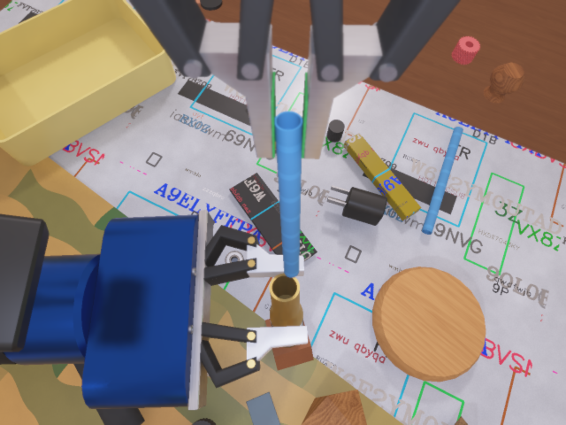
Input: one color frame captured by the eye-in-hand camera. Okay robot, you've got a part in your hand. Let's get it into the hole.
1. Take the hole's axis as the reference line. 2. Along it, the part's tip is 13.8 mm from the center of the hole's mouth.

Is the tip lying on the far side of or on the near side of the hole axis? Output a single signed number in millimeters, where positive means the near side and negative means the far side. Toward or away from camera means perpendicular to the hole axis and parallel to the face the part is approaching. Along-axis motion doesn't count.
-4.3
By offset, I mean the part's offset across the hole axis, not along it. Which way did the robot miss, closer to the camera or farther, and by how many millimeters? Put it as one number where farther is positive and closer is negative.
+4.3 mm
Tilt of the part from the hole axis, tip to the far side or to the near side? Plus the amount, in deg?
far side, 3°
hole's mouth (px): (284,287)
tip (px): (291,270)
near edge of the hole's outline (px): (285,299)
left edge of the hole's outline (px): (271,287)
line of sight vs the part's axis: 23°
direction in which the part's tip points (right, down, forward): [0.03, 0.53, 0.85]
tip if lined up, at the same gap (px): (283,277)
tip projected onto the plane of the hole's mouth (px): (291,280)
